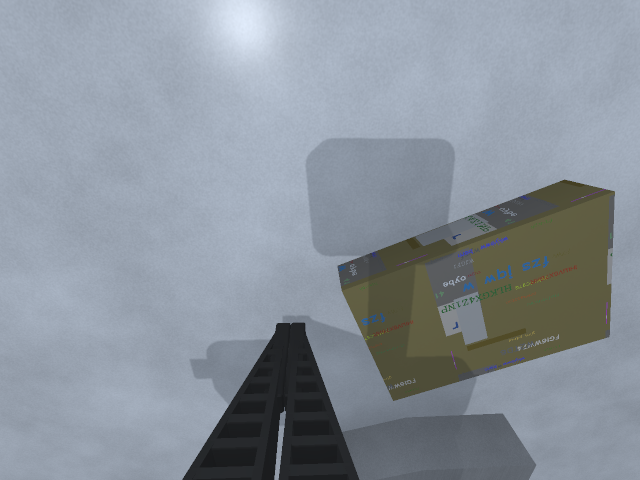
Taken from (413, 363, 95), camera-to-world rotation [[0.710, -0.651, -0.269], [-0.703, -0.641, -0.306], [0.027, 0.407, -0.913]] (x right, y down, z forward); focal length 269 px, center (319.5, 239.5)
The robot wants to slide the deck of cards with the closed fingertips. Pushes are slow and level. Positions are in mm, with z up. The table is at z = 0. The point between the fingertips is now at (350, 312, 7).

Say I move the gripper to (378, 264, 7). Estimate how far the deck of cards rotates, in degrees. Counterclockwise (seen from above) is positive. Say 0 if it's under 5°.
22
